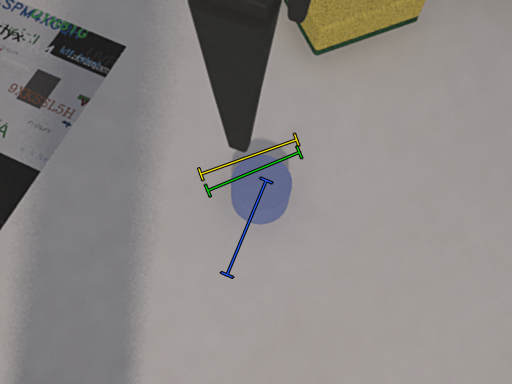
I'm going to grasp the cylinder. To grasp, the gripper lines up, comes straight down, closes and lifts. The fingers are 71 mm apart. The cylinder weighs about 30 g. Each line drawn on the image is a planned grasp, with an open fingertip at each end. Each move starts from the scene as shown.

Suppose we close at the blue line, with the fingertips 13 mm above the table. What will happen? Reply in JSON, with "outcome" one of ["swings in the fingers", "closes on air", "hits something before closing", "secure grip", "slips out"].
{"outcome": "hits something before closing"}

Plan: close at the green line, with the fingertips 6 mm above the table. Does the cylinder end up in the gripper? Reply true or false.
false
